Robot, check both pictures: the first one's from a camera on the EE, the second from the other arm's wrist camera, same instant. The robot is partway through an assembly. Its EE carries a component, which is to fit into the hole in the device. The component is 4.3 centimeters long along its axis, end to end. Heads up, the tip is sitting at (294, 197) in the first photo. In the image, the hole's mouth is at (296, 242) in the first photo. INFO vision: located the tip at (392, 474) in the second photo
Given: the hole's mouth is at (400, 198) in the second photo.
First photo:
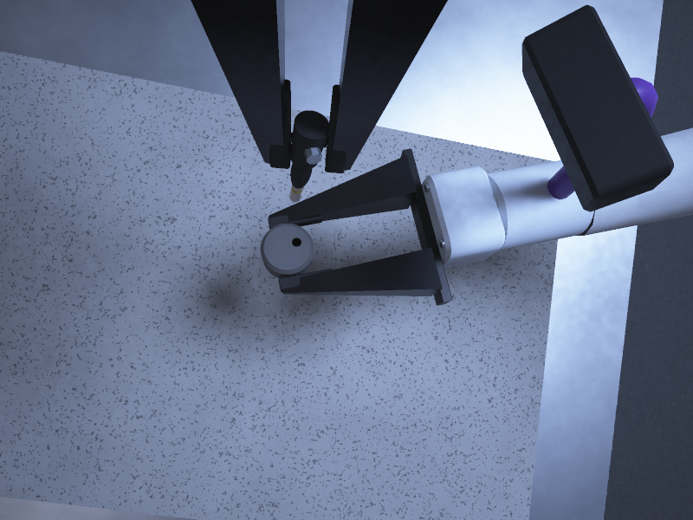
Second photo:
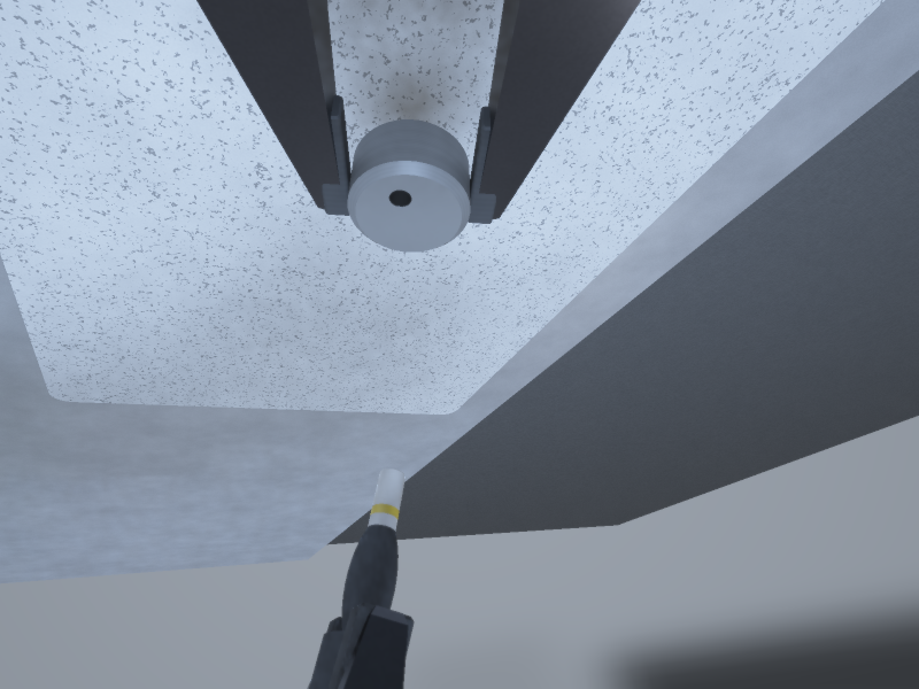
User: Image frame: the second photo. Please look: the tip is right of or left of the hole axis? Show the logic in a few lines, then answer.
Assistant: Tip at (392, 474), hole at (400, 198)
Gap along the axis ≈ 67.3 mm
Pushed straight in, it lands at (408, 200)
Its miss has a component of 8.2 px right
Scale that way ≈ 4.21 px/mm
Offset = 8.2 / 4.21 = 1.9 mm
Answer: right

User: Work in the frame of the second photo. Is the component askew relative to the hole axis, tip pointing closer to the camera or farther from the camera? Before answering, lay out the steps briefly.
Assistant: Tip at (392, 474)
10 mm back along its center line: (381, 529)
If it were straight, that would be at (389, 533)
The difference has a component of 2.2 px closer to the camera
At about 1.4 px/mm, that's 2.2 / 1.4 = 1.6 mm
Its back end leans asin(1.6 / 10) = 9° that way, so its tip points farther from the camera
Answer: farther

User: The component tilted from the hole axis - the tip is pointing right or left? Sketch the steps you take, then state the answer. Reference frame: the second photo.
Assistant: Tip at (392, 474)
10 mm back along its center line: (381, 529)
If it were straight, that would be at (389, 533)
The difference has a component of 7.9 px left
At about 6.11 px/mm, that's 7.9 / 6.11 = 1.3 mm
Its back end leans asin(1.3 / 10) = 7° that way, so its tip points right
Answer: right
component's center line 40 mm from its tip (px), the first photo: (310, 131)
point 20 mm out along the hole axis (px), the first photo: (296, 230)
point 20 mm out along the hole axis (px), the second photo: (395, 263)
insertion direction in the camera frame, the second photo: [0.00, -0.86, 0.52]
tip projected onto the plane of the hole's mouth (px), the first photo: (296, 245)

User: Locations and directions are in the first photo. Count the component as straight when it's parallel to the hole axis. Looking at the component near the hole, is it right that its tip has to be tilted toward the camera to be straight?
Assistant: No

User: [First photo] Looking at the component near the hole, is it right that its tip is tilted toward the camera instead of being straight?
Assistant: Yes

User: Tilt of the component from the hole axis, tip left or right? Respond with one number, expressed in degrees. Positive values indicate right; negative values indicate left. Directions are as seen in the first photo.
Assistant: -8

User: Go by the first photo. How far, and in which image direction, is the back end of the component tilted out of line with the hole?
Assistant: 8° to the right
